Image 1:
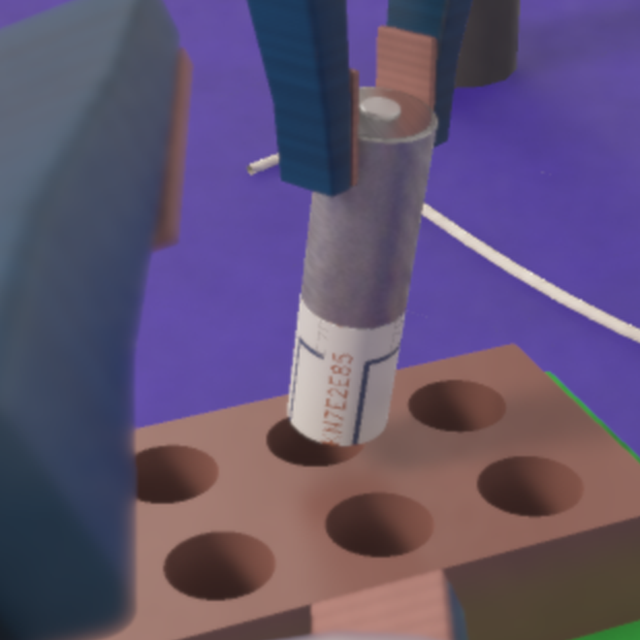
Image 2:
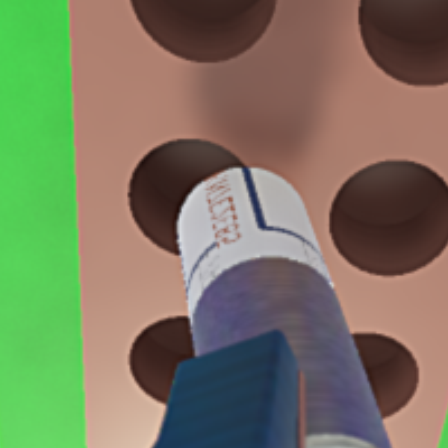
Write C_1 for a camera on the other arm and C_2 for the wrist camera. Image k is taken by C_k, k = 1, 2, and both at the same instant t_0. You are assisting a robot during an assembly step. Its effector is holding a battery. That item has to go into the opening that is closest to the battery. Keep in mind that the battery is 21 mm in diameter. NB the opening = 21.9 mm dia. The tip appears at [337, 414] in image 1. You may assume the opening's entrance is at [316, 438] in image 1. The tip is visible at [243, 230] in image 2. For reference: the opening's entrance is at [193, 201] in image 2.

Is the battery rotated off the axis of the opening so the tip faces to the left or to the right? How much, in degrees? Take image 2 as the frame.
Left, 8°
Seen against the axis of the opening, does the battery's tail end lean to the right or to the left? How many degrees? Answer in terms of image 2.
Right, 8°
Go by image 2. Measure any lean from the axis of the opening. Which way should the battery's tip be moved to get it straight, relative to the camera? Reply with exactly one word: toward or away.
toward
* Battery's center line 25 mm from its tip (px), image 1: [351, 317]
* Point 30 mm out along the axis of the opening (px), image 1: [313, 317]
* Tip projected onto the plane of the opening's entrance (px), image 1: [337, 457]
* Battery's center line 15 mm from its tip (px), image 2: [254, 274]
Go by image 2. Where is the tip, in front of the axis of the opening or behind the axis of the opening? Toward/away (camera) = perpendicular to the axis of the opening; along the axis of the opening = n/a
In front
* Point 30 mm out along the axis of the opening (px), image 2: [180, 299]
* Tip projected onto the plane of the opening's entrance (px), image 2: [245, 197]
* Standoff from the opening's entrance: 10.7 mm
